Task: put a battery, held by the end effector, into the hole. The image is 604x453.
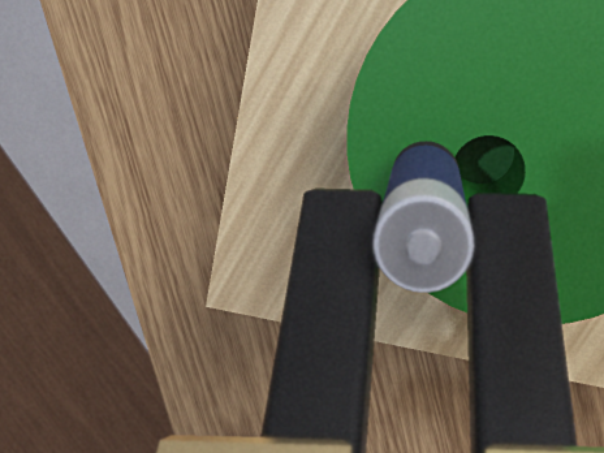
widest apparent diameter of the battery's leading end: 67 px
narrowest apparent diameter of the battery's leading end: 65 px
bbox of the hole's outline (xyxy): [451, 135, 525, 207]
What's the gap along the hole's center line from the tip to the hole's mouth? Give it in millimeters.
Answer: Unclear when looking along the axis: probably 0 to 14 mm. A side view would help.
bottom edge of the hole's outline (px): (487, 207)
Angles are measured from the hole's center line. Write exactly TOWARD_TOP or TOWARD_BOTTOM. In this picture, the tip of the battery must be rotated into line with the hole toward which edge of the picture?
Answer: TOWARD_TOP
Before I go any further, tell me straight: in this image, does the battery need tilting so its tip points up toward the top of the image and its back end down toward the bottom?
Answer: Yes
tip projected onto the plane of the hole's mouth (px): (425, 170)
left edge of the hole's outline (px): (451, 171)
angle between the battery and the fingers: 39°
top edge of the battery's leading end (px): (425, 140)
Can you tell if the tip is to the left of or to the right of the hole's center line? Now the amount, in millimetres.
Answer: 13.6 mm left
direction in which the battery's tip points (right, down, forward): [0.01, -0.14, 0.99]
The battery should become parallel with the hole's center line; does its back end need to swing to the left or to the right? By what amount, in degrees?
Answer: 0°
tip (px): (425, 173)
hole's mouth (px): (488, 171)
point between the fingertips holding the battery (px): (424, 204)
